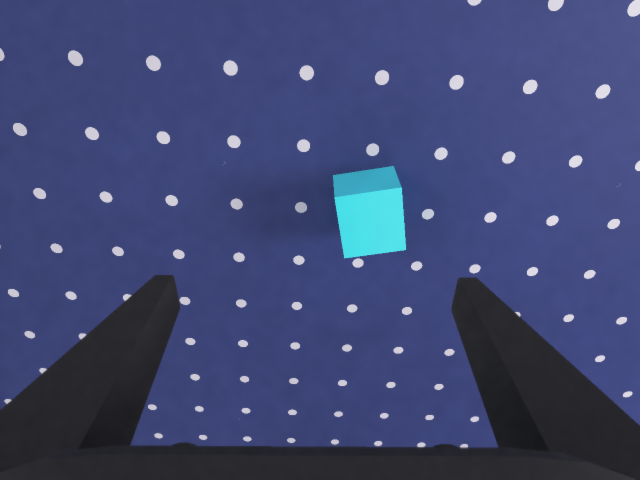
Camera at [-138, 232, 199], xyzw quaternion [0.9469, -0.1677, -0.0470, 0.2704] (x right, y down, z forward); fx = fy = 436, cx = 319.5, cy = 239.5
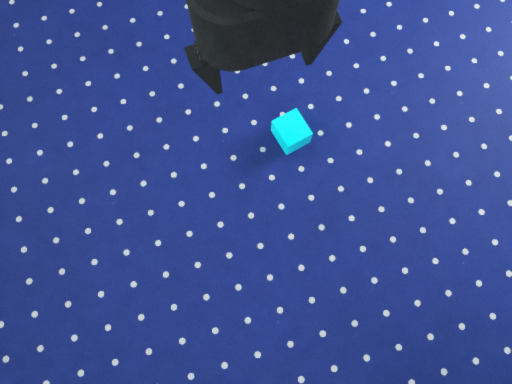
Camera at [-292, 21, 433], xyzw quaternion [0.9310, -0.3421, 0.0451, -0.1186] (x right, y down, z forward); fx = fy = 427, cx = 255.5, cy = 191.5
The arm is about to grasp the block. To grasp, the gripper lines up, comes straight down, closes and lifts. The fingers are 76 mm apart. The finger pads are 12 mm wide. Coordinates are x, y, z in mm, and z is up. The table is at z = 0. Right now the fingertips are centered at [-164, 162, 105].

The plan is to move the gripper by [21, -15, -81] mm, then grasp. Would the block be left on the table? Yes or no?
Yes
